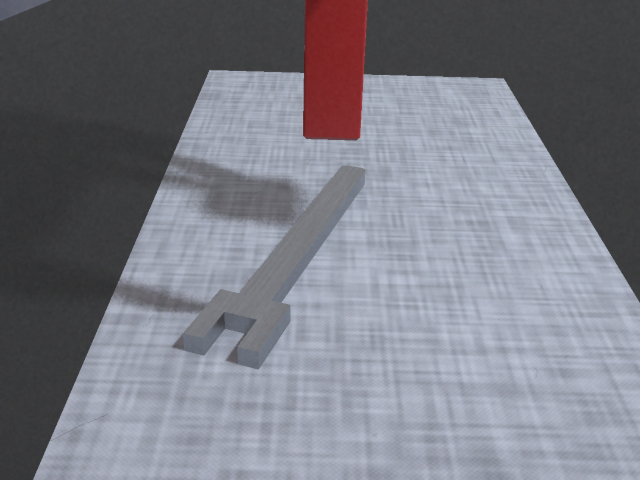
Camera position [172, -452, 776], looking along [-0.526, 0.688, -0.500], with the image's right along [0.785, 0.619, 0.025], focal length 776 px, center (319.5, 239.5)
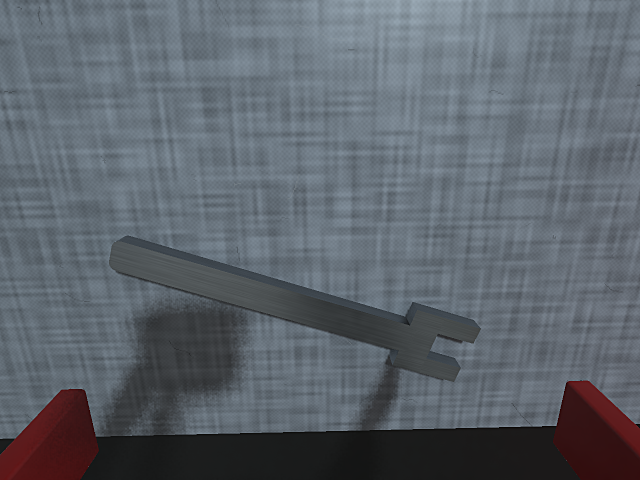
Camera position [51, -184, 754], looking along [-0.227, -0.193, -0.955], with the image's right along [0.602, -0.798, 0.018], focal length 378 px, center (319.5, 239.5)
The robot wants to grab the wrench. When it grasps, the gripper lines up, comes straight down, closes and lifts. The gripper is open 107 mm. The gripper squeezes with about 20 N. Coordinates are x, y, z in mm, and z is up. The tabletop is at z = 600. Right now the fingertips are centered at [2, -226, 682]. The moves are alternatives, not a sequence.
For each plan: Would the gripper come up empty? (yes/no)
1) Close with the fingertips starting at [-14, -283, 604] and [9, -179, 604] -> yes
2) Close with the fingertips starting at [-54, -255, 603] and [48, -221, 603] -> no
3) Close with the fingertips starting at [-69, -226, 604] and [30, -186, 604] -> no
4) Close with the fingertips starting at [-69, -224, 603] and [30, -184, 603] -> no
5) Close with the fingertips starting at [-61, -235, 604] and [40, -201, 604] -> no
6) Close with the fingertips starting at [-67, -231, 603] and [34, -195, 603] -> no
